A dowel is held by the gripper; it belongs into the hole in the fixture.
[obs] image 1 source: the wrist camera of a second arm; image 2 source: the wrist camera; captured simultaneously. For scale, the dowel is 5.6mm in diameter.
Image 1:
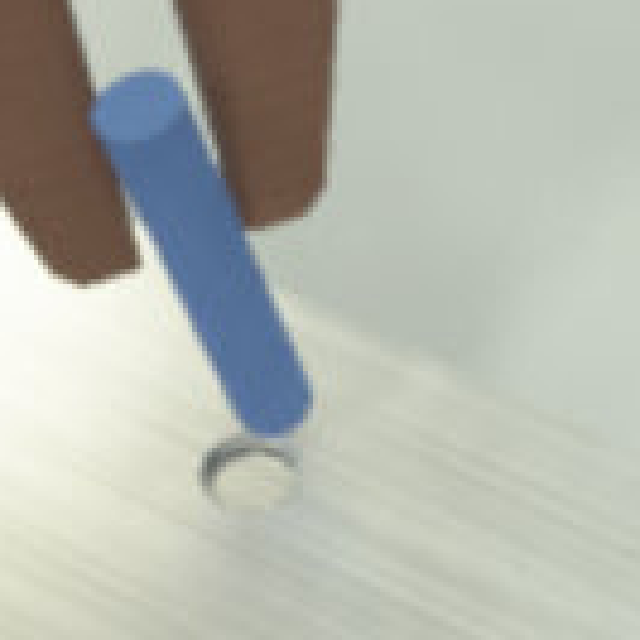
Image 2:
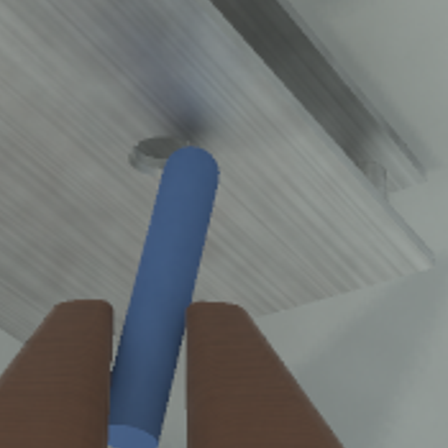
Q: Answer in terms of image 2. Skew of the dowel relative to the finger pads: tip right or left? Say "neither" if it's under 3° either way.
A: Right
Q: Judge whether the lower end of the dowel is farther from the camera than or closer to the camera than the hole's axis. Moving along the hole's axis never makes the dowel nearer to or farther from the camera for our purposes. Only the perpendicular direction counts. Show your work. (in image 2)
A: Image 2: tip at (196, 152), hole at (163, 157)
Image 1: tip at (281, 419), hole at (252, 471)
Let g be the gap along the axis, d the offset away from image 2's camera, and s the offset to the right in image 2
s ≈ 3.3 mm
In image 2 it looks -0.5 mm out along the axis: 0.82 g + 0.58 d - 0.01 s = -0.5
In image 1 it looks 3.2 mm out along the axis: 0.64 g - 0.73 d + 0.22 s = 3.2
Solving: g = 1.1 mm, d = -2.4 mm
So: Closer
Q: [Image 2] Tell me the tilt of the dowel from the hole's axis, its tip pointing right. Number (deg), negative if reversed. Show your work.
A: Tip at (196, 152)
30 mm back along its center line: (131, 421)
If it were straight, that would be at (197, 428)
The difference has a component of 65.7 px left
At about 11.23 px/mm, that's 65.7 / 11.23 = 5.9 mm
Its rear end leans asin(5.9 / 30) = 11° that way, so its tip points right
So: 11
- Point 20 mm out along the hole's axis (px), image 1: (222, 265)
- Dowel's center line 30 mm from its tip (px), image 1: (147, 125)
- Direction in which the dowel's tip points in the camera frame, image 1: [0.20, 0.56, 0.80]
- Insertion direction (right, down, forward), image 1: [0.02, 0.64, 0.77]
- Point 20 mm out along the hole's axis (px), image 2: (161, 331)
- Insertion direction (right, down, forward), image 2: [0.00, -0.87, 0.50]
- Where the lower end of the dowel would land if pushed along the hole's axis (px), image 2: (196, 143)
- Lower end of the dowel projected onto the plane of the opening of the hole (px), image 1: (283, 430)
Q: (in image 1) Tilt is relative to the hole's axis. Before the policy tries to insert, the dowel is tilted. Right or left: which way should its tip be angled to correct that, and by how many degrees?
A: Left, 11 degrees
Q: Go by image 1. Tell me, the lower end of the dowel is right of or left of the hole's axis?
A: Right
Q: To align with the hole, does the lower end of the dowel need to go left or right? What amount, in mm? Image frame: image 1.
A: Left, 2.5 mm
